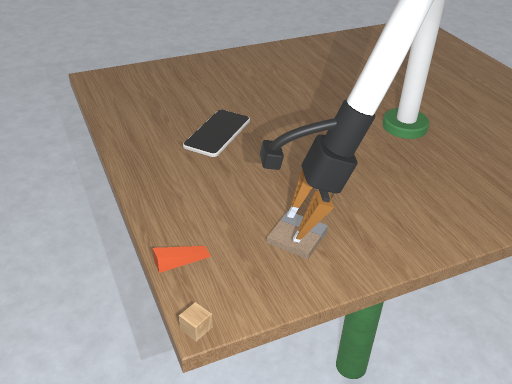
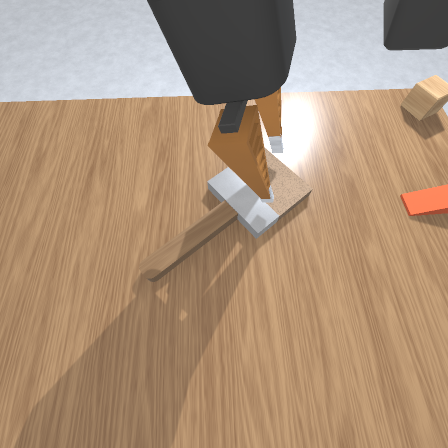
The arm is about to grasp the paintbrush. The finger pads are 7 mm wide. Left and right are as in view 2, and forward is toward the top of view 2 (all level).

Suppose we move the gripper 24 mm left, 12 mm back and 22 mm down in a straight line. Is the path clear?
No
